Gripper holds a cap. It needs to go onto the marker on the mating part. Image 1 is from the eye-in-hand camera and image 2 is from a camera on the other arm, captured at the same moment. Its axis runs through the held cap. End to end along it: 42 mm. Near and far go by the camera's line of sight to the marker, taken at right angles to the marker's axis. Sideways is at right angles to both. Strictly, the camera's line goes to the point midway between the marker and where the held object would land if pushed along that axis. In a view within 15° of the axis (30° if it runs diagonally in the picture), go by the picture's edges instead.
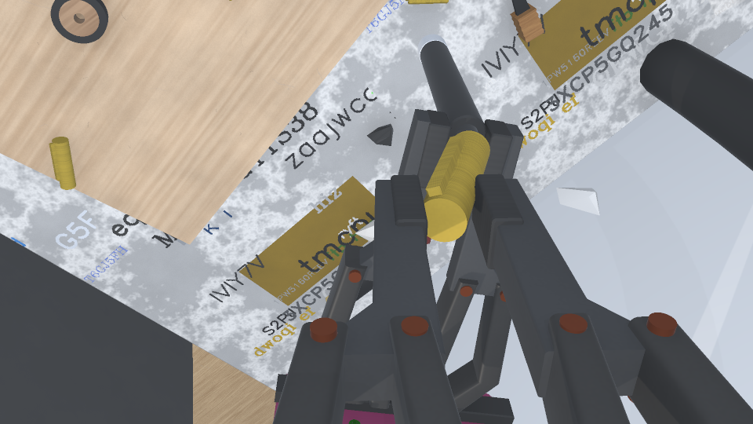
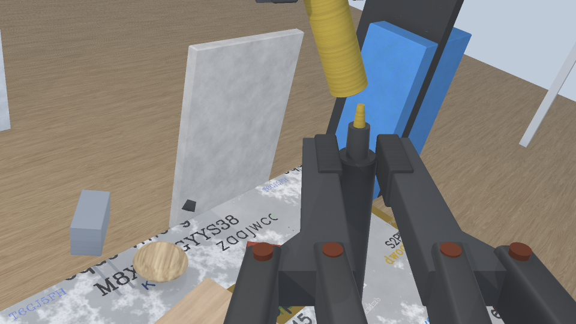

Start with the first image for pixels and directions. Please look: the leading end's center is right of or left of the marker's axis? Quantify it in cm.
0.07 cm left

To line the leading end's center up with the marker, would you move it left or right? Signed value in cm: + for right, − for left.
0.07

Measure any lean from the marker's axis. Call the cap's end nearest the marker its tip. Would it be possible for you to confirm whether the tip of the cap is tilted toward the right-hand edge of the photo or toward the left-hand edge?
It is tilted toward the right-hand edge.

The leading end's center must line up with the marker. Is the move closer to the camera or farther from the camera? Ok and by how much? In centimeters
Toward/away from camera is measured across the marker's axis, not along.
0.51 cm farther
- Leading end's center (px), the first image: (469, 149)
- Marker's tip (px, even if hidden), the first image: (475, 157)
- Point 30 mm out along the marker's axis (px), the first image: (495, 206)
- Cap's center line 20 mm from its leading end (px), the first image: (458, 179)
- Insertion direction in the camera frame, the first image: [-0.03, -0.50, 0.87]
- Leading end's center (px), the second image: (349, 88)
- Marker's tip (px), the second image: (361, 104)
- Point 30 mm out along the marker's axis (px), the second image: (369, 3)
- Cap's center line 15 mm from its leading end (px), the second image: (337, 43)
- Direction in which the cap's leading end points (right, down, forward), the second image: [0.30, 0.79, 0.53]
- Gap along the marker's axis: 0.39 cm
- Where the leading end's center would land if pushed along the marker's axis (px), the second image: (348, 99)
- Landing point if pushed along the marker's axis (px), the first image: (467, 144)
